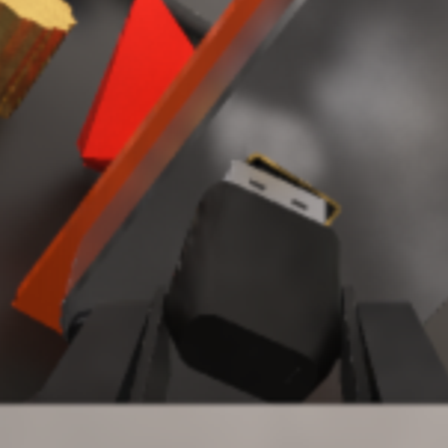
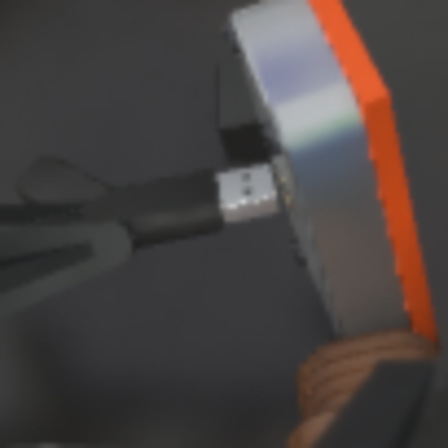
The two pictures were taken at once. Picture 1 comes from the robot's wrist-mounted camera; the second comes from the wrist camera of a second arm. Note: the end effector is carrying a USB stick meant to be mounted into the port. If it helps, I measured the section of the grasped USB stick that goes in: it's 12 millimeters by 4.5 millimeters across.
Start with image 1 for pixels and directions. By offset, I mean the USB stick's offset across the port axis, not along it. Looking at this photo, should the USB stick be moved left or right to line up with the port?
It should be moved right.
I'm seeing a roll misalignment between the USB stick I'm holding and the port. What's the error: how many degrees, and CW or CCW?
11° CCW
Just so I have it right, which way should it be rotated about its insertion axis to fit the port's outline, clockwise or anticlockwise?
Clockwise
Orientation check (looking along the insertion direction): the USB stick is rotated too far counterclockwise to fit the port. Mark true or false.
True
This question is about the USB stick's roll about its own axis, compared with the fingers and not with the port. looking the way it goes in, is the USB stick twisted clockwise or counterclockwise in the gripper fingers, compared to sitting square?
clockwise
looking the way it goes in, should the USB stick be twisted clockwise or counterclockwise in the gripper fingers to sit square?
counterclockwise
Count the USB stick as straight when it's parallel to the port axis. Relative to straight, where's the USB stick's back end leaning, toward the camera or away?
It's leaning toward the camera.
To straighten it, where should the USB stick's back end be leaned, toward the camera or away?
It should be leaned away from the camera.
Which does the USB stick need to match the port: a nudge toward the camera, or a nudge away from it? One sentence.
It needs a nudge away from the camera.
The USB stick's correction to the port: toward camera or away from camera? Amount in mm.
Away from camera, 1.3 mm.
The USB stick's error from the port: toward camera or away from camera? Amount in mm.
Toward camera, 1.3 mm.
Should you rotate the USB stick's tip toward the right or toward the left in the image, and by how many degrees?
Toward the left, 3°
